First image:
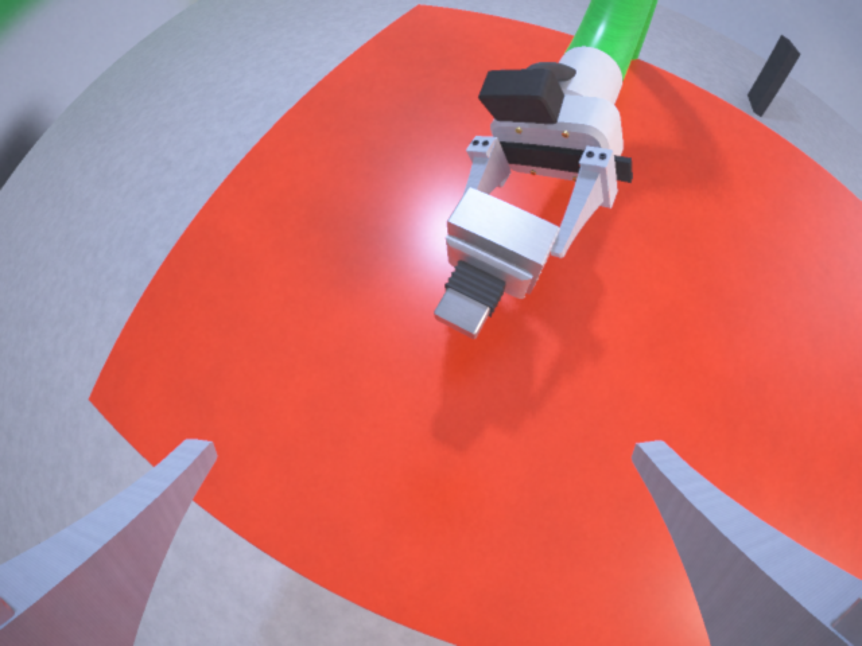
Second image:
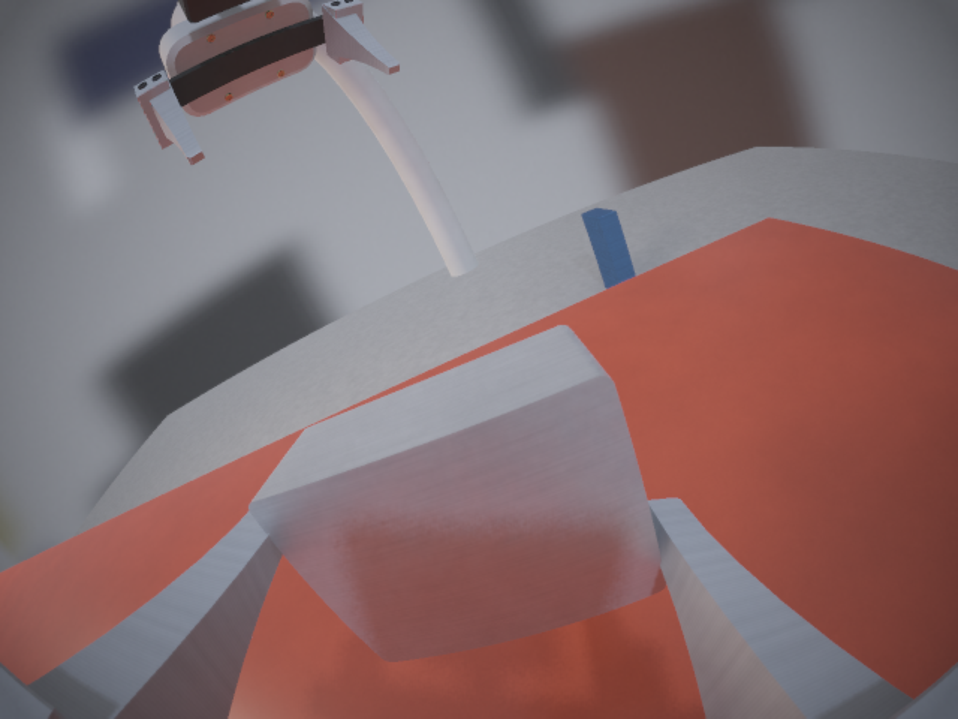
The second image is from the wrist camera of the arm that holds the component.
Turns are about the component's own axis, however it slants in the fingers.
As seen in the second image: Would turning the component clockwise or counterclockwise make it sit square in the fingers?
clockwise
